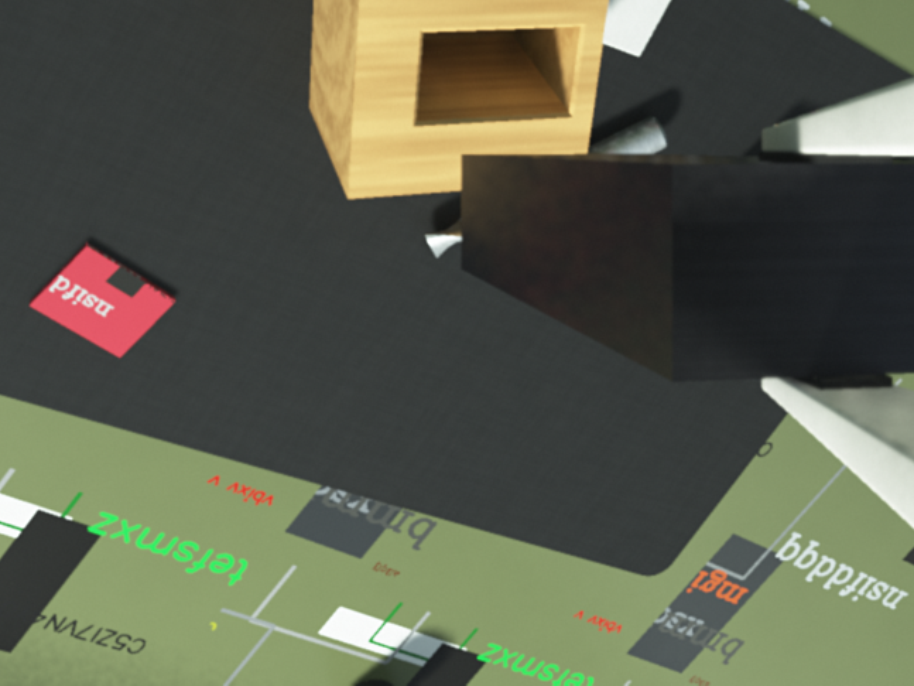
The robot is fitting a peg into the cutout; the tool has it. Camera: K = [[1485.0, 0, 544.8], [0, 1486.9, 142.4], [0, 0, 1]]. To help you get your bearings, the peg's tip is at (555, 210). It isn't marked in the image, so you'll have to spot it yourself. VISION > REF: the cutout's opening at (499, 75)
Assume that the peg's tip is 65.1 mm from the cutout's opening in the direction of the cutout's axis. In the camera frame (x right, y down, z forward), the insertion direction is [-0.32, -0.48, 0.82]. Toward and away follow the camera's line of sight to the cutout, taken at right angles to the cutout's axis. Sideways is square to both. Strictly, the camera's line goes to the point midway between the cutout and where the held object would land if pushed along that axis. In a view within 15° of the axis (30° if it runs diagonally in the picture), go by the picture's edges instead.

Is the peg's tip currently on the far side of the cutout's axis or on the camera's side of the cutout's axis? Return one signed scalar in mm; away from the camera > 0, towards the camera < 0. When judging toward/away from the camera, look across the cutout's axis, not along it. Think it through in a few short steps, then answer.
Leading end at (555, 210), cutout at (499, 75)
Gap along the axis ≈ 65.1 mm
Pushed straight in, it lands at (469, 75)
Its miss has a component of 16.7 px towards the camera
Scale that way ≈ 3.43 px/mm
Offset = 16.7 / 3.43 = 4.9 mm
Answer: -4.9

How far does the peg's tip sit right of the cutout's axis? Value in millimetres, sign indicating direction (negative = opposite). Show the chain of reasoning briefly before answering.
Leading end at (555, 210), cutout at (499, 75)
Gap along the axis ≈ 65.1 mm
Pushed straight in, it lands at (469, 75)
Its miss has a component of 25.3 px left
Scale that way ≈ 4.02 px/mm
Offset = 25.3 / 4.02 = 6.3 mm
Answer: -6.3

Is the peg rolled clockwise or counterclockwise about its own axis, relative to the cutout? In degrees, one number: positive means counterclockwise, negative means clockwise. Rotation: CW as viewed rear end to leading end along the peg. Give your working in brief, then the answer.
Across its leading end, its midline runs from (555, 267) to (555, 153)
Matched to the cutout, that would run from (557, 267) to (554, 153)
So it's rolled about 2° clockwise
Answer: -2

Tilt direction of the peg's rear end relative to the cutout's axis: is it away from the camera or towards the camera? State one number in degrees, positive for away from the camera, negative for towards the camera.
-28
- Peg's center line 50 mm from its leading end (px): (616, 223)
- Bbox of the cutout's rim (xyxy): [417, 27, 581, 123]
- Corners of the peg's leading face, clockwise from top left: (461, 154), (647, 153), (647, 265), (461, 269)
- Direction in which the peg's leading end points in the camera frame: [-0.21, 0.00, 0.98]
